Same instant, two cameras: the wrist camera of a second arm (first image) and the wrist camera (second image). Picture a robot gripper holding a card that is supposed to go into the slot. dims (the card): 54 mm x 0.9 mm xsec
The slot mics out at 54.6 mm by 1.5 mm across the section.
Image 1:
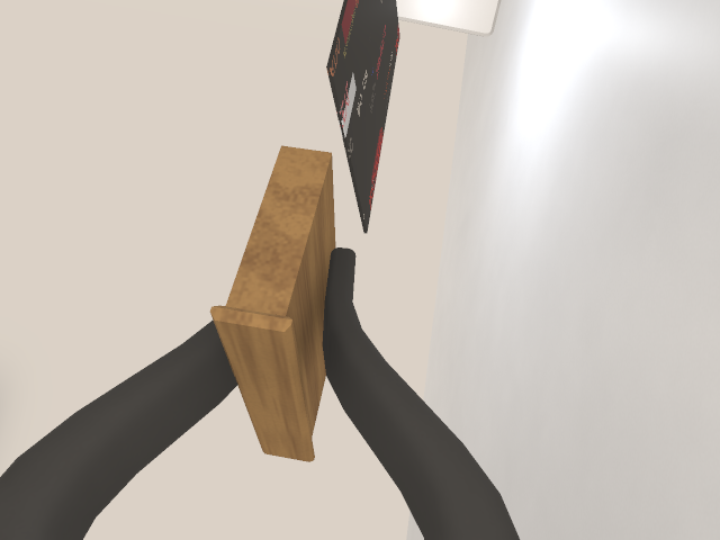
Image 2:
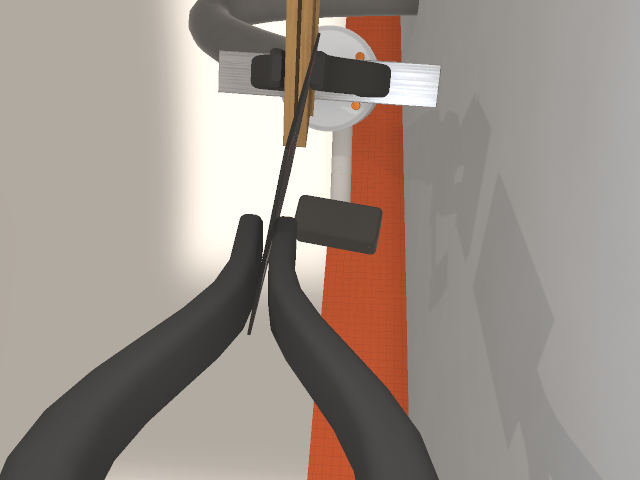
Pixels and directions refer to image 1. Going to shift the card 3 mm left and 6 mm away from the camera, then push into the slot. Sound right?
No. Swing the card's tail end 2° right, pivoting on its tip. Turn it 9° counterclockwise, as seen from its tail end. Then make that move, and guide it straight in.
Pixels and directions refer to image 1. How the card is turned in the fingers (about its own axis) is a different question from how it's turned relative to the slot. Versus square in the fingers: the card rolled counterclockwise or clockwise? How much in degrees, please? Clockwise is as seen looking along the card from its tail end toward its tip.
9° clockwise
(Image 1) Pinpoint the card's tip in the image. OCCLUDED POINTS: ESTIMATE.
[349, 163]
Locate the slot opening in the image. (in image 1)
[315, 247]
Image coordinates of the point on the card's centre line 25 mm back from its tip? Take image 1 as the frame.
[364, 92]
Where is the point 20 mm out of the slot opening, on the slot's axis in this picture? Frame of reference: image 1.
[333, 181]
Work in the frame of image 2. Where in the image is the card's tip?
[303, 109]
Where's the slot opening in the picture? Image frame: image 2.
[297, 72]
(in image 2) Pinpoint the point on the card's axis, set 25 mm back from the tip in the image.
[295, 139]
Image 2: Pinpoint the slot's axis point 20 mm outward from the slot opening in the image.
[293, 91]
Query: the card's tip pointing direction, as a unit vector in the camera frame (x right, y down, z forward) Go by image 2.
[0.08, -0.58, 0.81]
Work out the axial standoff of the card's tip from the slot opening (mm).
21
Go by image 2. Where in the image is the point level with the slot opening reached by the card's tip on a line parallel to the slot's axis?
[306, 87]
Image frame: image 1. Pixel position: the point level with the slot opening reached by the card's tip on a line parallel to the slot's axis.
[331, 234]
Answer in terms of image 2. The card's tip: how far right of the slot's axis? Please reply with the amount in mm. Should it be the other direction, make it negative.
4
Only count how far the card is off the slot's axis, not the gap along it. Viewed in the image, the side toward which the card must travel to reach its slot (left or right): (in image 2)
Left
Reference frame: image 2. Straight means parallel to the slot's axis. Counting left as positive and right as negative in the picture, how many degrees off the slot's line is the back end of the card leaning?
2°
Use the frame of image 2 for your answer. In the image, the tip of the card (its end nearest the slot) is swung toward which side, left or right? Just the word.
right
